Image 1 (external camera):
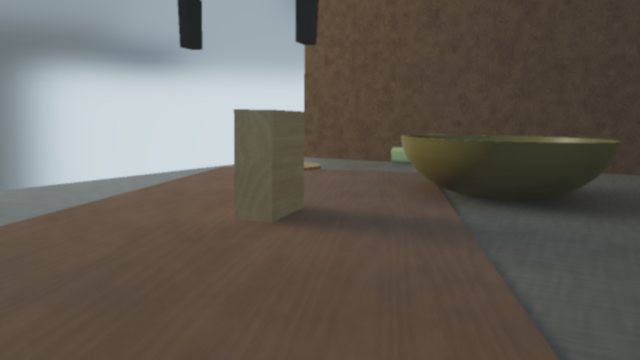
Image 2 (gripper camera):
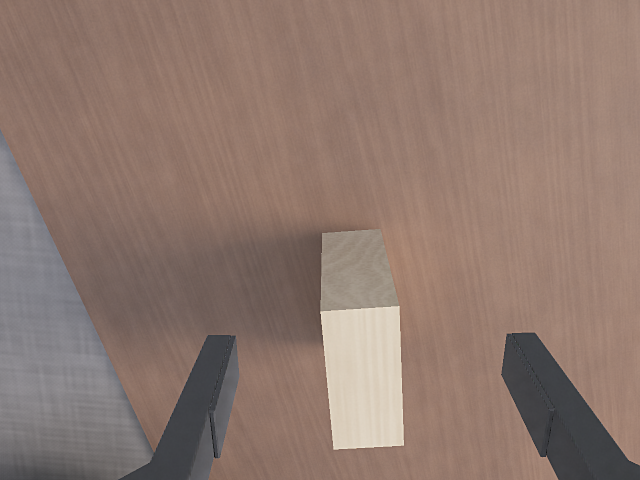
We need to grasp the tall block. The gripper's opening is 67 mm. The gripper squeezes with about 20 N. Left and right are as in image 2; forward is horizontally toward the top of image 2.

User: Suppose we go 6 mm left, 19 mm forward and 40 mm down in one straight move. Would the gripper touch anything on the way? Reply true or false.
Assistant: false
